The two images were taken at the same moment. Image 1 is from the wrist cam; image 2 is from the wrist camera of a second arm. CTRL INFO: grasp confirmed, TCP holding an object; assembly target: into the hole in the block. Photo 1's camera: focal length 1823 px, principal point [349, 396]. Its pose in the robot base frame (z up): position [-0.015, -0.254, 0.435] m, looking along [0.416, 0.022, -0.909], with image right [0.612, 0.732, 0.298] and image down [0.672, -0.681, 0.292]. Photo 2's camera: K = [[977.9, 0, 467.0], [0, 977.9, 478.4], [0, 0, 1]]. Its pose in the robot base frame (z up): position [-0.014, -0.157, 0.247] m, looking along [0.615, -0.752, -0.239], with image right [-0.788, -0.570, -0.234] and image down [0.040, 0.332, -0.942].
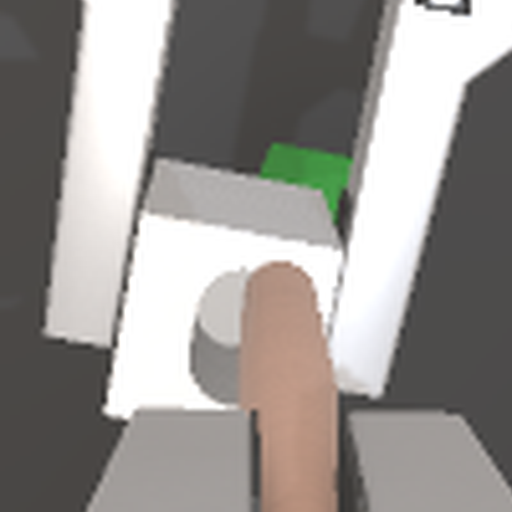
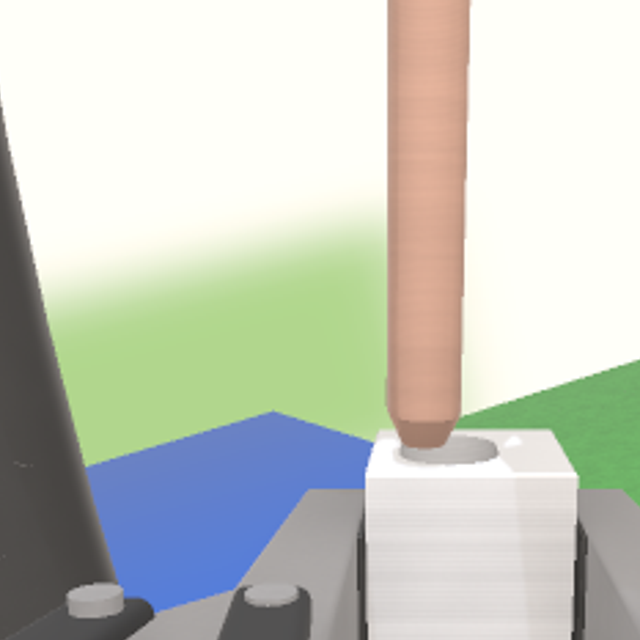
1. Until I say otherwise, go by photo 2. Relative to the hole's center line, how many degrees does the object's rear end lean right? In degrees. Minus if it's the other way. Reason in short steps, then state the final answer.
Leading end at [422, 440]
30 mm back along its center line: [425, 196]
If it were straight, that would be at [422, 196]
The difference has a component of 3.8 px right
At about 8.34 px/mm, that's 3.8 / 8.34 = 0.5 mm
Its rear end leans asin(0.5 / 30) = 1° that way, so its leading end points left
Answer: 1

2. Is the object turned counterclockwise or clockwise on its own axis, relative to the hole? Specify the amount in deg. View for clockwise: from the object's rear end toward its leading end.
Counterclockwise, 6 degrees

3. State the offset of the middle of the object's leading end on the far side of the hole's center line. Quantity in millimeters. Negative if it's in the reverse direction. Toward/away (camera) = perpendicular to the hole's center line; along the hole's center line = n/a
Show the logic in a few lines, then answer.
Photo 2: leading end at [422, 440], hole at [448, 449]
Photo 1: leading end at [277, 312], hole at [243, 338]
Let g be the gap along the axis, d the offset away from photo 2's camera, and s the offset to the right in photo 2
s ≈ -3.4 mm
In photo 2 it looks 1.0 mm out along the axis: 0.98 g + 0.22 d = 1.0
In photo 1 it looks -3.1 mm out along the axis: 0.22 g + 0.95 d - 0.22 s = -3.1
Solving: g = 2.0 mm, d = -4.5 mm
Answer: -4.5

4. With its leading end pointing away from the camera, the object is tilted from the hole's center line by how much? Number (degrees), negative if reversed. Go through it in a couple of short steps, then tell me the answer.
If it were straight, the object would be seen about 78° from end-on
It's seen about 77° from end-on
Its rear end leans 78 - 77 = 1° towards the camera, so its leading end points away from the camera
Answer: 1

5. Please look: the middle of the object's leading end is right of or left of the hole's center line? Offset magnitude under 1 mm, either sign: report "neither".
Left

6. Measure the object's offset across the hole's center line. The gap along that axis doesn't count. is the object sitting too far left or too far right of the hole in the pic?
too far left
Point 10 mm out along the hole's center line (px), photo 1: [244, 356]
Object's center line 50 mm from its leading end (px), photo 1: [285, 404]
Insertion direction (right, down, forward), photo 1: [-0.06, -0.25, 0.97]
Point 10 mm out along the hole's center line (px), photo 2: [449, 374]
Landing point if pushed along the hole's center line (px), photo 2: [422, 456]
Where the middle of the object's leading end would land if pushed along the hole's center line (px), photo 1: [277, 308]

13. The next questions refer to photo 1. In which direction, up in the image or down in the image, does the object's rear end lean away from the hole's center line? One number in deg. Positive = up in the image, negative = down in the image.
1

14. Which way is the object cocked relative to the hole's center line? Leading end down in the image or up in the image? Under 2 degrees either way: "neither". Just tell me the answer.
neither

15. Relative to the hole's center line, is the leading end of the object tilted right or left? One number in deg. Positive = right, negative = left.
1
